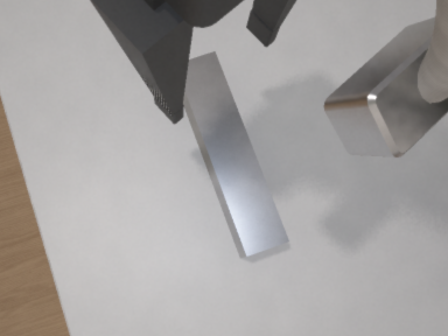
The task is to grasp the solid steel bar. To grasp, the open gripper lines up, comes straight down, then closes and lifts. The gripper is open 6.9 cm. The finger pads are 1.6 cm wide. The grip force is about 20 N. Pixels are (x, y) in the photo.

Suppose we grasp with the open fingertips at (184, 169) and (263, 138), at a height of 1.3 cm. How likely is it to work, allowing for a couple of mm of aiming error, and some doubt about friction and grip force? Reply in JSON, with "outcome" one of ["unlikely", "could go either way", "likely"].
{"outcome": "likely"}
